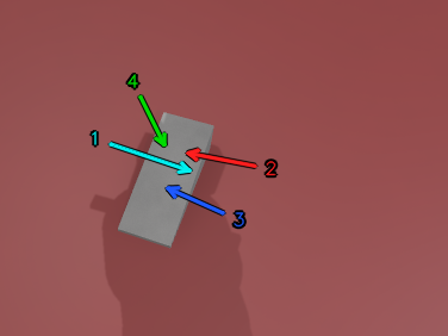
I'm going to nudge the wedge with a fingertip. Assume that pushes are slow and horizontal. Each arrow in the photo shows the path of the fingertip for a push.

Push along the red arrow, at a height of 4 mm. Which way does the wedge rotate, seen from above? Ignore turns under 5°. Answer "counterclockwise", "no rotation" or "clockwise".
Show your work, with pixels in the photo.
The push goes from (255, 165) to (188, 153).
In the photo, it goes mostly left.
The center of mass is at (172, 167).
The push's line passes above the center of mass.
Pushing left, above the center of mass, turns it counterclockwise.
Answer: counterclockwise
